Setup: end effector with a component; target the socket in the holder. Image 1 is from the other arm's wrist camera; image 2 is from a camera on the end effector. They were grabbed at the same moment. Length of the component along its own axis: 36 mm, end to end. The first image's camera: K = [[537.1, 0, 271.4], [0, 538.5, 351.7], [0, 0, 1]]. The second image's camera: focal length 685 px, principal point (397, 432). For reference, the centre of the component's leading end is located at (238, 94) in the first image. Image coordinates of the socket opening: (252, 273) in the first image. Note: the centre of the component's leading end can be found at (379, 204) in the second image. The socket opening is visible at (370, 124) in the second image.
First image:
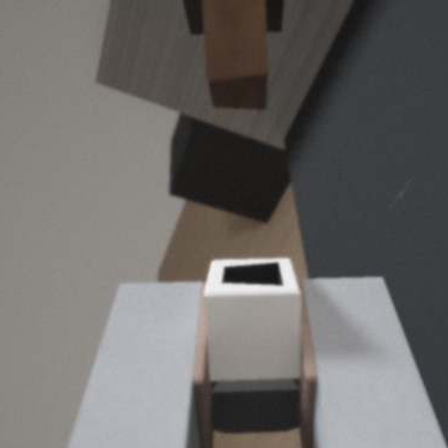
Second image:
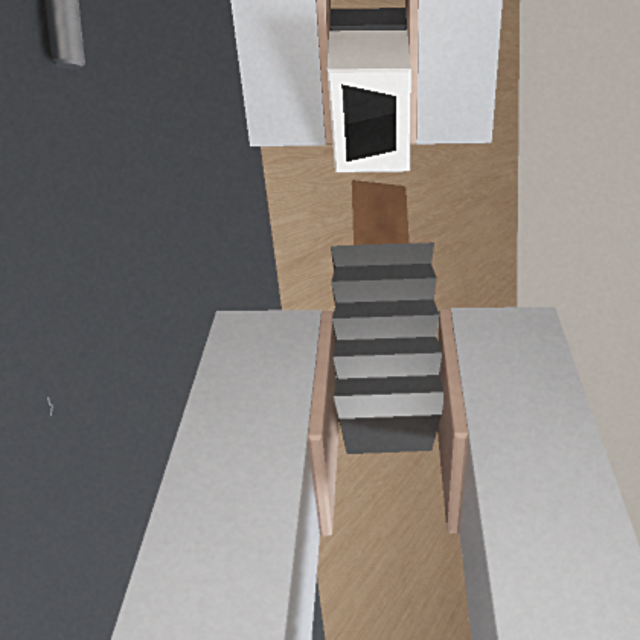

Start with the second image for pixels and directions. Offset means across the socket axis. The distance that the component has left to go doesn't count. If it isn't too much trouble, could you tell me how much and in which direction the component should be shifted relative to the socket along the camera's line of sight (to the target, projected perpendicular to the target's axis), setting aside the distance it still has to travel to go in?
2 mm away from the camera
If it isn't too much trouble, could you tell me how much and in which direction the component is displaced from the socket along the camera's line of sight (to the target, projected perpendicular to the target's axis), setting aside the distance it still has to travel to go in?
2 mm toward the camera
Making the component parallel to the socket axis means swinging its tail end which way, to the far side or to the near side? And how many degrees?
Near side, 19.8°
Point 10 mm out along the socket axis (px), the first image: (250, 207)
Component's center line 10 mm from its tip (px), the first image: (234, 15)
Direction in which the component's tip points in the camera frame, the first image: [0.05, 1.00, 0.07]
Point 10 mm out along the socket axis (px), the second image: (371, 158)
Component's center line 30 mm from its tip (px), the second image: (388, 396)
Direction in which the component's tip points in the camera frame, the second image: [-0.05, -0.96, 0.28]
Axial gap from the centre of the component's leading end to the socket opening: 25 mm
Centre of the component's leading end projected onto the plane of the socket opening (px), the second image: (376, 113)
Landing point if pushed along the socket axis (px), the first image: (244, 277)
